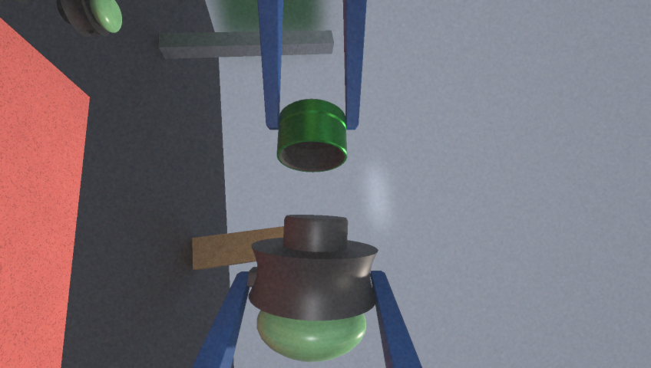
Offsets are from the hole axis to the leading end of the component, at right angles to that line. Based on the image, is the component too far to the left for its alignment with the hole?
No
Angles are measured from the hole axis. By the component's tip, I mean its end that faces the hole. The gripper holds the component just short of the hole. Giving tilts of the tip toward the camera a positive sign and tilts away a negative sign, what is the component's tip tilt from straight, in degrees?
+18.8°
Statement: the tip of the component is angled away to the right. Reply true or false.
true
